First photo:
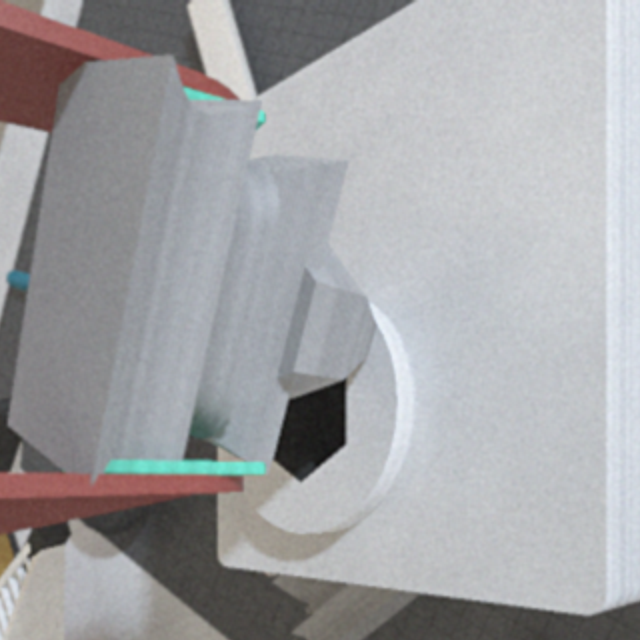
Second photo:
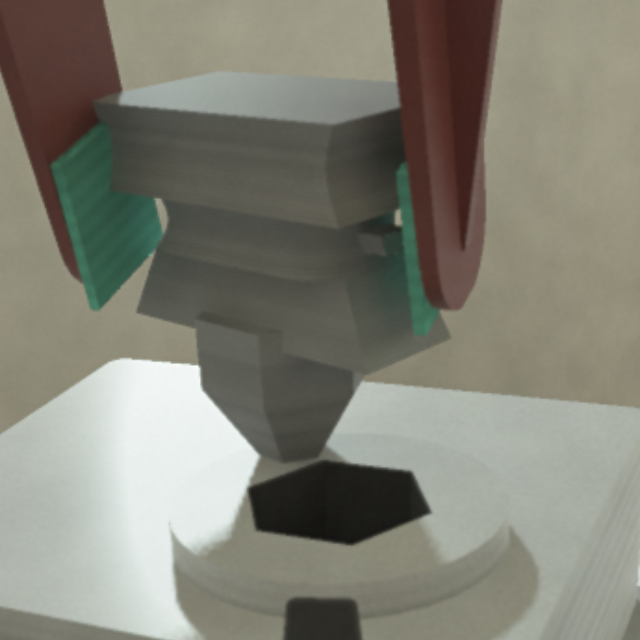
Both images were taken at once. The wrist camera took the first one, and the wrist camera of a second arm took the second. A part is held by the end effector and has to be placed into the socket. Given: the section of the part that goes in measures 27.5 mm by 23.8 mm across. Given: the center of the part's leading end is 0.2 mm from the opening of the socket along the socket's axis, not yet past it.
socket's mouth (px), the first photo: (300, 411)
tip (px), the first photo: (354, 334)
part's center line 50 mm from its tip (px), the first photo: (110, 279)
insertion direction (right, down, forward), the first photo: [0.72, 0.00, 0.69]
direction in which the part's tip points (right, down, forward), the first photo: [0.72, 0.00, 0.69]
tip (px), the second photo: (292, 449)
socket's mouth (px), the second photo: (336, 499)
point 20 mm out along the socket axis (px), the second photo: (330, 370)
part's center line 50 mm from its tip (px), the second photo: (271, 130)
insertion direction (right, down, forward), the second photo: [0.08, 0.91, 0.40]
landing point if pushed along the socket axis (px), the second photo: (292, 450)
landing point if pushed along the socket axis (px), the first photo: (355, 334)

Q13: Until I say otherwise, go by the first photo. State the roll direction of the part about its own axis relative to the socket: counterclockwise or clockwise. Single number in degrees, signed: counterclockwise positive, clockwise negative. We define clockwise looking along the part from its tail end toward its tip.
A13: -21

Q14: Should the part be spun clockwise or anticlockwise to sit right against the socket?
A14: anticlockwise

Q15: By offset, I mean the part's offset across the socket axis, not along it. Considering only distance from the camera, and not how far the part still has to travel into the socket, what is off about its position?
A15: It is too close to the camera

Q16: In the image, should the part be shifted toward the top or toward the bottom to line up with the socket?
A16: Toward the bottom

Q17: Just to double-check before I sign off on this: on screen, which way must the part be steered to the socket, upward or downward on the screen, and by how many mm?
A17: Downward, 16.1 mm

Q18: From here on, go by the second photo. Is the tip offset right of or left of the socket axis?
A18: left

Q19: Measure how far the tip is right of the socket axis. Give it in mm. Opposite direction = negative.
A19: -6.2
